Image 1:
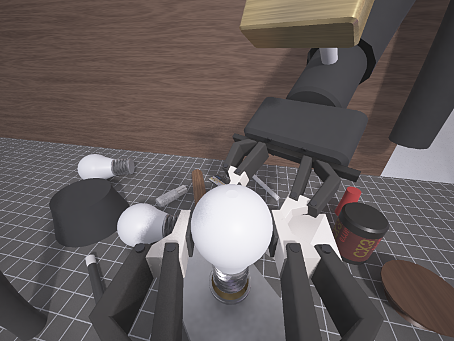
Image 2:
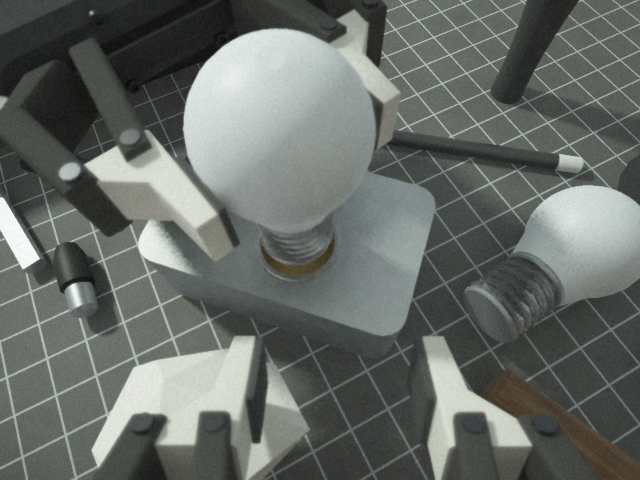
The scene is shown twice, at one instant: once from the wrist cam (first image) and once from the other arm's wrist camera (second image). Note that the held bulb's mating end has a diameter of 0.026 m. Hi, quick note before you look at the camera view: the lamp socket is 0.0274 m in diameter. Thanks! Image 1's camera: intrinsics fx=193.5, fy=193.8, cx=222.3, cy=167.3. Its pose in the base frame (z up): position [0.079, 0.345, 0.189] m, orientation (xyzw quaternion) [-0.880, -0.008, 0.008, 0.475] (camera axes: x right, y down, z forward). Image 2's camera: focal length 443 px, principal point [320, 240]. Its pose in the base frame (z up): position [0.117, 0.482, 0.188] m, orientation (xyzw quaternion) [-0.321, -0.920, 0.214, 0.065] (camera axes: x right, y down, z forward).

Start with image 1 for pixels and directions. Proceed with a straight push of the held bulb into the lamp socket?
Yes. It's lined up and straight, so push it straight in.
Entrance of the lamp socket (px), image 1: [230, 279]
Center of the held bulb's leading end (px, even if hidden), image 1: [230, 275]
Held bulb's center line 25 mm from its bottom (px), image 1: [230, 254]
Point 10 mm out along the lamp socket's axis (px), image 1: [230, 272]
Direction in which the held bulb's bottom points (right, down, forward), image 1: [0.01, 0.84, 0.55]
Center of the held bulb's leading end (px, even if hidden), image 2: [296, 233]
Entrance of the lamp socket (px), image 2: [297, 240]
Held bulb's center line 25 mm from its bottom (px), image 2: [290, 196]
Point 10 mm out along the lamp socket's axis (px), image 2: [295, 228]
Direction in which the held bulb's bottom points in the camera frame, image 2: [0.02, 0.44, 0.90]
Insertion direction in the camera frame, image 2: [0.02, 0.44, 0.90]
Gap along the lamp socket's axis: 6 mm
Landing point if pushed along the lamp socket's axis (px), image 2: [297, 240]
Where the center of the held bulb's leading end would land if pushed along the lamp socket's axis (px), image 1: [229, 279]

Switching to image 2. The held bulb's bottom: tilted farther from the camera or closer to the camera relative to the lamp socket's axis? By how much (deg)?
0 degrees
